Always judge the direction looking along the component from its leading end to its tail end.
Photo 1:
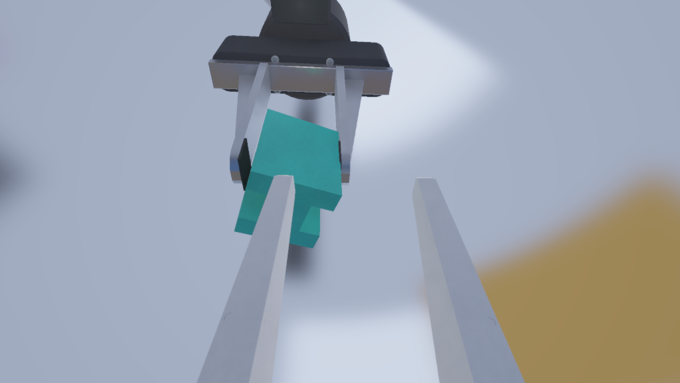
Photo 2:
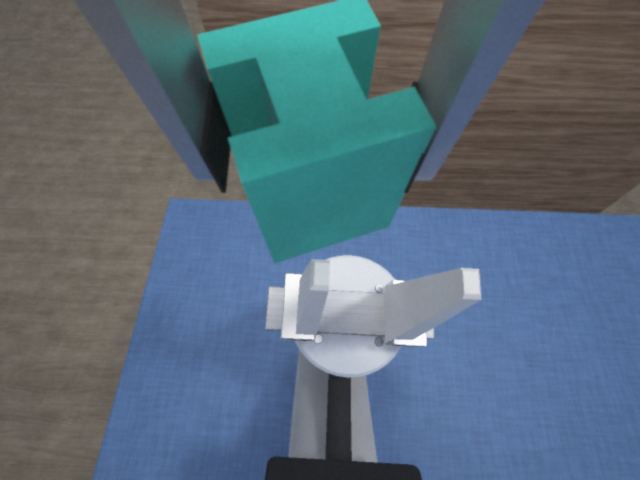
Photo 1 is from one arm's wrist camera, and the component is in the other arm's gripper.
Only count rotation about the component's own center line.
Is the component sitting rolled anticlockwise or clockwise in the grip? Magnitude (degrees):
clockwise, 19°
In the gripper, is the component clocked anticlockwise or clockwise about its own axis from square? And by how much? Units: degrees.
clockwise, 19°
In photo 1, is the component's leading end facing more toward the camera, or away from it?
toward
